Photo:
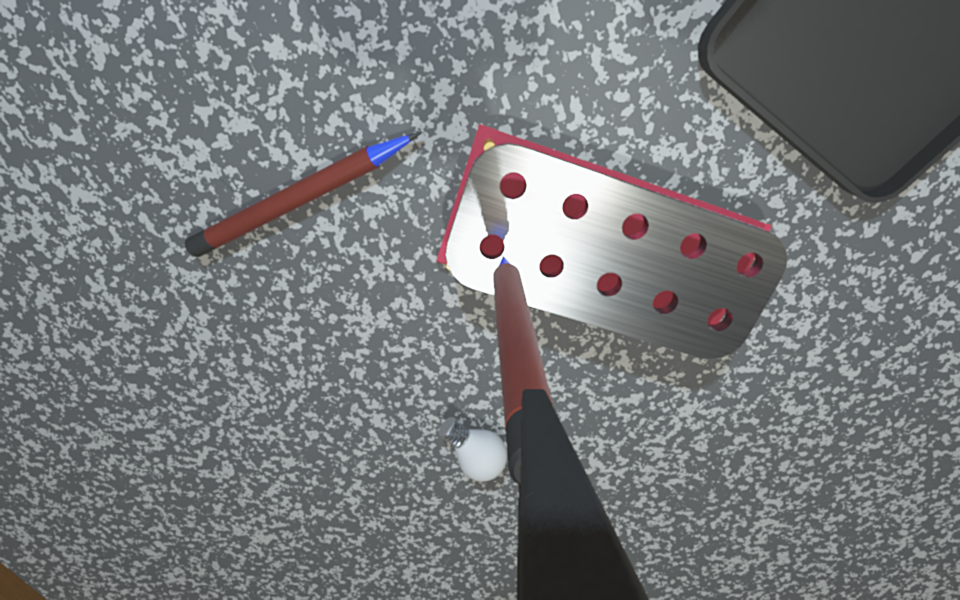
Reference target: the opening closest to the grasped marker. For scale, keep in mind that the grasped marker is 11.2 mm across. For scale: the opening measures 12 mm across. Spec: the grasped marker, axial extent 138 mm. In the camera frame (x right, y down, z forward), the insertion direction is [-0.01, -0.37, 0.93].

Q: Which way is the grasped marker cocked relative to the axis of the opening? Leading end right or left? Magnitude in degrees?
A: 0°
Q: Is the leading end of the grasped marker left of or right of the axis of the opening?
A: Right
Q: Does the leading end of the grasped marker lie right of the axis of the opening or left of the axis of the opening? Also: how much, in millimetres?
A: Right, 4.4 mm
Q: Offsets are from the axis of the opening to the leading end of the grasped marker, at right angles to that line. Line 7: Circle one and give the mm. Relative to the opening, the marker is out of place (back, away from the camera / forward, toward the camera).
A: Back, away from the camera, 3.0 mm
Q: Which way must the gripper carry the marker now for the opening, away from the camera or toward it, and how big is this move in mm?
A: Toward the camera, 3.0 mm.
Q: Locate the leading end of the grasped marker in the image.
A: (503, 256)
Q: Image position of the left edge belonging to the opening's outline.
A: (478, 249)
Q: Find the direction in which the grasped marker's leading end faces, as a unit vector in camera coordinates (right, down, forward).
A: [-0.01, -0.37, 0.93]
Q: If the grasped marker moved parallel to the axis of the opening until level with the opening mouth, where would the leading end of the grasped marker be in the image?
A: (502, 252)
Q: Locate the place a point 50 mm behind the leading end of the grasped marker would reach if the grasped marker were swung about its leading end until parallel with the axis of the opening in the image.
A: (510, 298)
